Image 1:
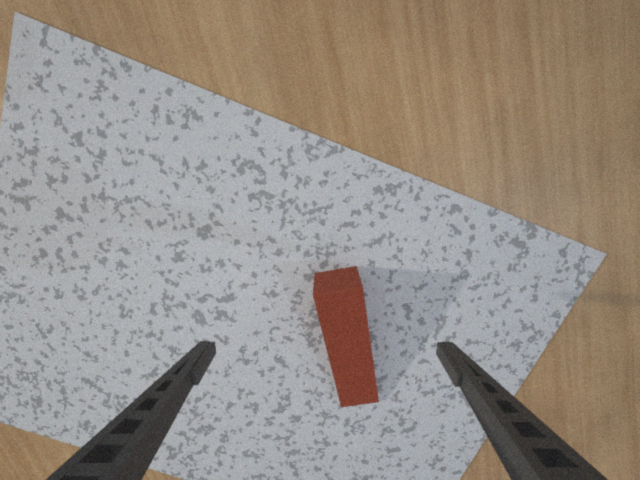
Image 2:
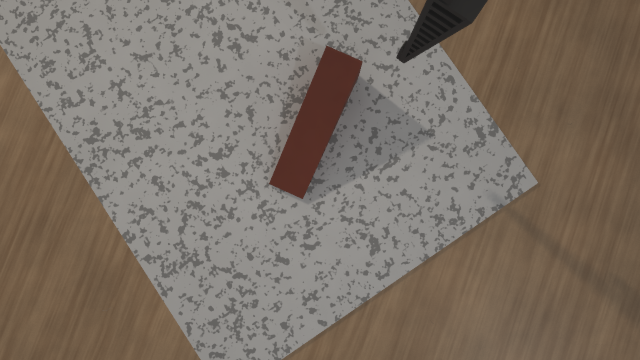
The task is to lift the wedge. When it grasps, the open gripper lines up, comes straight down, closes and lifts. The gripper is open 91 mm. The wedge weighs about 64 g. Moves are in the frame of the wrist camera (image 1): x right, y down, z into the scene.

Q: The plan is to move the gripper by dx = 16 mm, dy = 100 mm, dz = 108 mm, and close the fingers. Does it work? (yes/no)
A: no

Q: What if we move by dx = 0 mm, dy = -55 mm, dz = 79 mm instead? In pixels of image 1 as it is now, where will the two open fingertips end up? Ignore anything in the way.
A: (255, 225) and (391, 224)

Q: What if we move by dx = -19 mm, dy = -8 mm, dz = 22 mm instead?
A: (192, 315) and (380, 315)

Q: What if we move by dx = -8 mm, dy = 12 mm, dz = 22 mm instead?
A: (215, 355) and (402, 356)

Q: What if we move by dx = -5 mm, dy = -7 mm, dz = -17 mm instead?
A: (185, 343) and (438, 344)
